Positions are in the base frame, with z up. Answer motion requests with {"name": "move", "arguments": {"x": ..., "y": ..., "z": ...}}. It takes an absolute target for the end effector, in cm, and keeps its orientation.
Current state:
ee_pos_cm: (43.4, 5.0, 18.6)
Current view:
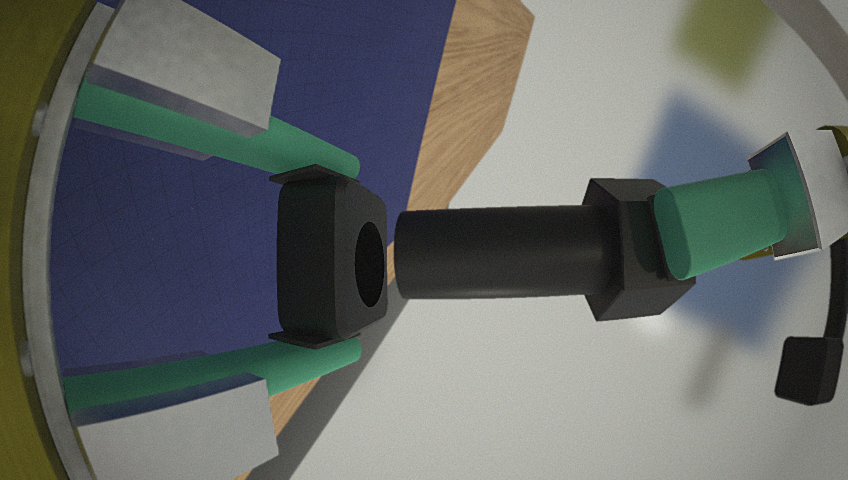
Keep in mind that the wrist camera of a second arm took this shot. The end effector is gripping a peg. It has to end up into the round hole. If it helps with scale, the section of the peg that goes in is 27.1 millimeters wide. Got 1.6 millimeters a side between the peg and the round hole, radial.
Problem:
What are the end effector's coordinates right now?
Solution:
(43.4, 5.0, 18.6)
